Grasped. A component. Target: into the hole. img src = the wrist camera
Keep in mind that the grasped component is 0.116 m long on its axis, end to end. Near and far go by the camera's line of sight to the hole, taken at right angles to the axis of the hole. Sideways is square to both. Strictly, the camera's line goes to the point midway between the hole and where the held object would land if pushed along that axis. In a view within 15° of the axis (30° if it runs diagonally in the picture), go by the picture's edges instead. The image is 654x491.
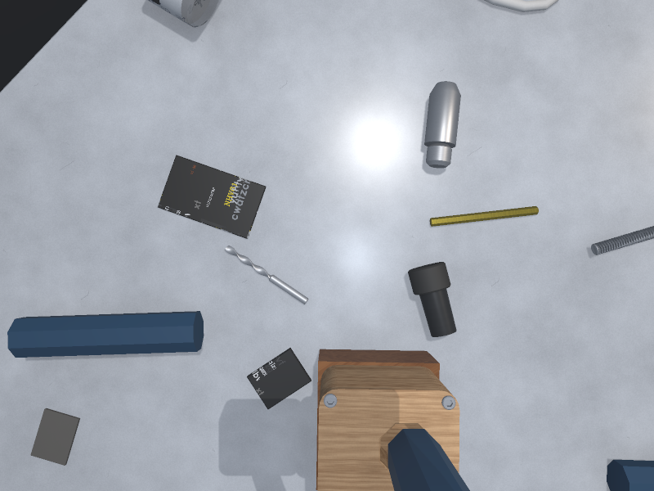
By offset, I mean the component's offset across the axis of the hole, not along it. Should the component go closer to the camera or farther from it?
Closer

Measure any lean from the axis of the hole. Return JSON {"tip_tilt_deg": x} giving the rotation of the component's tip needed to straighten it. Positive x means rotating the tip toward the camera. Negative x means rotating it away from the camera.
{"tip_tilt_deg": 5.2}

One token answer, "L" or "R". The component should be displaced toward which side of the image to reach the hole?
L

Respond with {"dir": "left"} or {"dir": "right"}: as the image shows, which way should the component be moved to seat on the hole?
{"dir": "left"}
